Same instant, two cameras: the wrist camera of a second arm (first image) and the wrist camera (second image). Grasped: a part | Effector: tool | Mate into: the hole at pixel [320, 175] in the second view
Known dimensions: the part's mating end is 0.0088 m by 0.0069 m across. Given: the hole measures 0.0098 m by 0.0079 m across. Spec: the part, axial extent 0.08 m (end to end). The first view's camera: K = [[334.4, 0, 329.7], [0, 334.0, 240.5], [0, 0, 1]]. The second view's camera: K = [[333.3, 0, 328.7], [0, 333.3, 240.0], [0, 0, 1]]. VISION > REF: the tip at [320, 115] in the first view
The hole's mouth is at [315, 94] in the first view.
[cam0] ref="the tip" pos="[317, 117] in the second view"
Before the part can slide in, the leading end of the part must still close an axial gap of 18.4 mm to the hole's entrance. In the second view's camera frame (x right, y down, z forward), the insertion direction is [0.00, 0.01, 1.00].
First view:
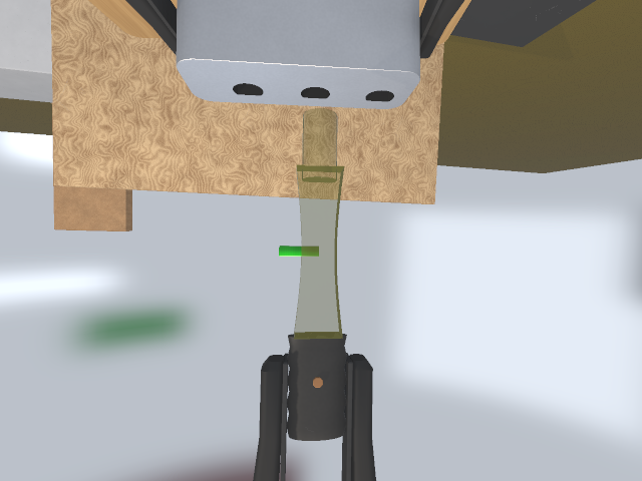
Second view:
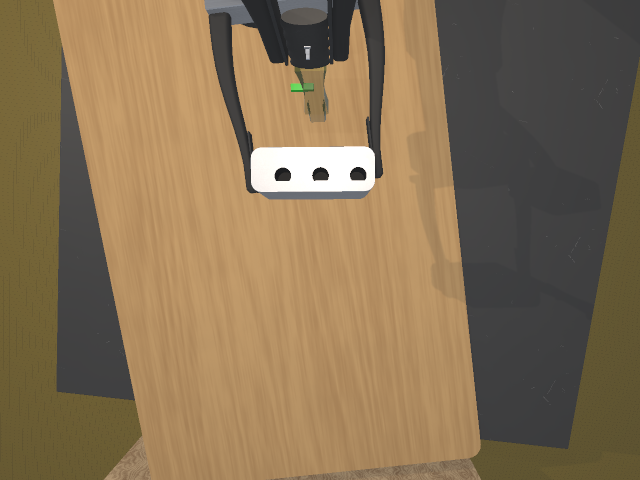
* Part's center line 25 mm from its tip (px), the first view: [319, 213]
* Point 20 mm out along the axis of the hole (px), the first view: [315, 153]
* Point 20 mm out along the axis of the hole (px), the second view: [319, 167]
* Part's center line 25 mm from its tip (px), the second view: [315, 97]
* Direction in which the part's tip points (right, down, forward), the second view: [0.02, 0.00, 1.00]
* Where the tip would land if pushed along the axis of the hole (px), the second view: [319, 129]
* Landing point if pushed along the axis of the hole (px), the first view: [320, 44]
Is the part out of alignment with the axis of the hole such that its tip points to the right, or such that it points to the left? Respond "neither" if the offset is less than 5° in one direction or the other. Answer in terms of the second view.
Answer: neither
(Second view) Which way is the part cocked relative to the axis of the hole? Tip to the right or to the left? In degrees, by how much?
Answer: 1° right
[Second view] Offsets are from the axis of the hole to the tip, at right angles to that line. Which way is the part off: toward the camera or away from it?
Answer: Away from the camera, 27.0 mm.
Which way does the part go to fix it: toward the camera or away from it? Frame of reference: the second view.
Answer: Toward the camera, 27.0 mm.
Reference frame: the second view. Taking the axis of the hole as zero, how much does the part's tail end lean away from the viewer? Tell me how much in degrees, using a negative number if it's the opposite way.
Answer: 0
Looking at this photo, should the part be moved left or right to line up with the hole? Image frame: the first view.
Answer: It should be moved left.
